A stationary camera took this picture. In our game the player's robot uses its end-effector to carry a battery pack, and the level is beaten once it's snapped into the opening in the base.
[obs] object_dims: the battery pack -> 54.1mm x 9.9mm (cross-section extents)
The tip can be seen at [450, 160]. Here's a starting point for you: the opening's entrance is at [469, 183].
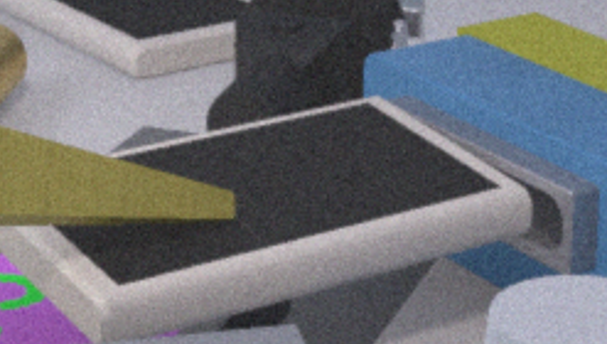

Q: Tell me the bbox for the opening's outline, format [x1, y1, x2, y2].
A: [388, 122, 559, 251]

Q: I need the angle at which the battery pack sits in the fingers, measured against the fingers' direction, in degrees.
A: 17

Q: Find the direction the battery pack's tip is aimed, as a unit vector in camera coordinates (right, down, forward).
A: [0.82, -0.12, 0.57]

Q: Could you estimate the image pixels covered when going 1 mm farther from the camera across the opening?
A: 2.9

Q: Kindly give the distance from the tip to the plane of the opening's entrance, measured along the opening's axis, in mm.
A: 0.2

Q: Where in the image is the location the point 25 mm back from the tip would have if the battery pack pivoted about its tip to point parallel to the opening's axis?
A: [347, 186]

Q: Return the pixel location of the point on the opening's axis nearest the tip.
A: [468, 184]

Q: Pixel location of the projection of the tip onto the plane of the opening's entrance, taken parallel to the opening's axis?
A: [451, 160]

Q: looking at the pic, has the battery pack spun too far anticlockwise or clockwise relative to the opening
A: clockwise

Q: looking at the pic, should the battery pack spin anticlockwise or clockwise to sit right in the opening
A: anticlockwise

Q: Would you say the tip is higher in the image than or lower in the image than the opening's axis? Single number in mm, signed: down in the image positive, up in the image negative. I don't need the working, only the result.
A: -5.3

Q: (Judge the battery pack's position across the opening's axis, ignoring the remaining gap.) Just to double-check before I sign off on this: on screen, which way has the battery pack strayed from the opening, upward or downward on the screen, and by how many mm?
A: Upward, 5.3 mm

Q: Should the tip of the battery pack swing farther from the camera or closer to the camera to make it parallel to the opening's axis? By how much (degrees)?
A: 0 degrees

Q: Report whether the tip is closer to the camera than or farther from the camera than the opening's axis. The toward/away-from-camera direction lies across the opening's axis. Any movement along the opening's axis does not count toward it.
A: Farther

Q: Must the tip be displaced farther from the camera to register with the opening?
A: No

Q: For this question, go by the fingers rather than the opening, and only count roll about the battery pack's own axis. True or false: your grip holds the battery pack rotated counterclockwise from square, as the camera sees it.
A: False

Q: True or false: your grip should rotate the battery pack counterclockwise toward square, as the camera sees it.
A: True
